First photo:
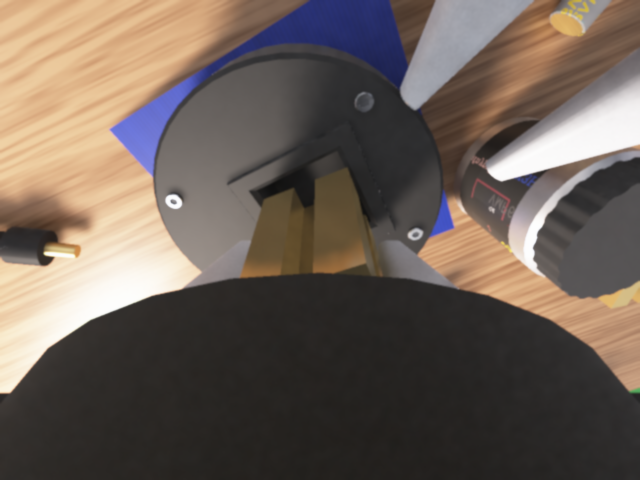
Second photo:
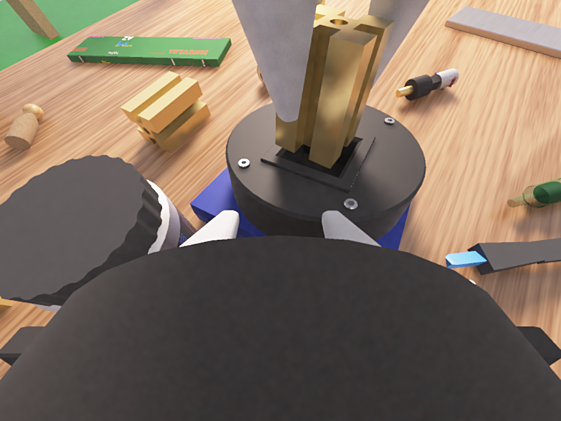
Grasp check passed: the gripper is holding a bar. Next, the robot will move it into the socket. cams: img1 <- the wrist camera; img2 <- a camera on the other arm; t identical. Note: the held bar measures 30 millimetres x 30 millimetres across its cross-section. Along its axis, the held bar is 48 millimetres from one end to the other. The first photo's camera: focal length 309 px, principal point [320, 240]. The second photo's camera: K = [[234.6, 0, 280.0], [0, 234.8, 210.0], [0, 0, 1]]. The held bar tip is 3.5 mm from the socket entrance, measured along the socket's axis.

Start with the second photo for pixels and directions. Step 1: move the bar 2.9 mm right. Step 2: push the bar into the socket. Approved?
Not yet. Swing the bar's rear end 2.5° left, pivoting on its tip. Turn it 4.3° counterclockwise, as seen from its rear end. Then make that move, and guide it straight in.

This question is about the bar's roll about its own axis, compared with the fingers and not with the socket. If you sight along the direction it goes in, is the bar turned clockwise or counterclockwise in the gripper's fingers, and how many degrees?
Counterclockwise, 22.4 degrees

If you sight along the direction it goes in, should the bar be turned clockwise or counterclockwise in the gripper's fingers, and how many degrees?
Clockwise, 22.4 degrees

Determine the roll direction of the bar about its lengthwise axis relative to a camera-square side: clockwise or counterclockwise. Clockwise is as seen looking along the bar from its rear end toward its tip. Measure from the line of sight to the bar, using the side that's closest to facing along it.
clockwise
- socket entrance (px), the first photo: [316, 209]
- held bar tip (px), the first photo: [321, 219]
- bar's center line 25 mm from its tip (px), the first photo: [322, 264]
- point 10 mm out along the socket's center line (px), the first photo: [316, 225]
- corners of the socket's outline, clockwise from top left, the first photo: [255, 192], [337, 153], [372, 224], [299, 253]
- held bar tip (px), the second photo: [316, 140]
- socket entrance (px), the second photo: [320, 146]
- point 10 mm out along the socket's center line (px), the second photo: [323, 129]
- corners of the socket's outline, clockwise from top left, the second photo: [306, 124], [359, 139], [339, 175], [279, 154]
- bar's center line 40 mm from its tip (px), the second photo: [333, 49]
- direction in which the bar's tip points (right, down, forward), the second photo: [-0.04, 0.60, 0.80]
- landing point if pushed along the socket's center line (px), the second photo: [315, 145]
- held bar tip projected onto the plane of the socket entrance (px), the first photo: [321, 214]
